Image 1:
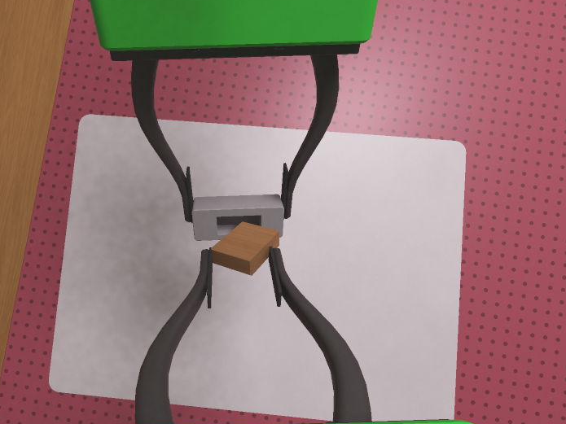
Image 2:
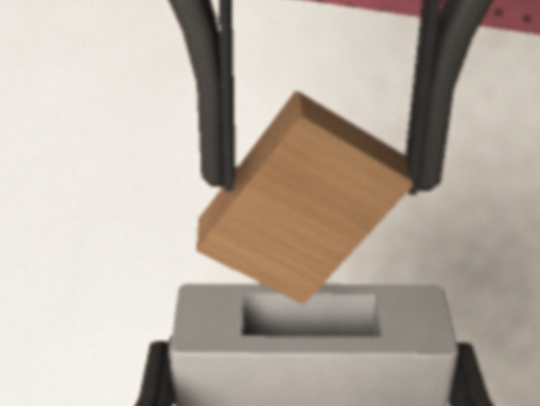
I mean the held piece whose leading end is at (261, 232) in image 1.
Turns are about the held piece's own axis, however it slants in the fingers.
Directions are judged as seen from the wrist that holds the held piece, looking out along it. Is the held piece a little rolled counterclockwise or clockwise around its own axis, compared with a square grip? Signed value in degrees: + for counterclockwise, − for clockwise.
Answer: 4
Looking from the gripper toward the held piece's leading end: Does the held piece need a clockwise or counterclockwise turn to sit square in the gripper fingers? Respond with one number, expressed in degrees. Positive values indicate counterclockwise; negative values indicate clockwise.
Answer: -4
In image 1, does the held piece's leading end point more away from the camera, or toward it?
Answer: away
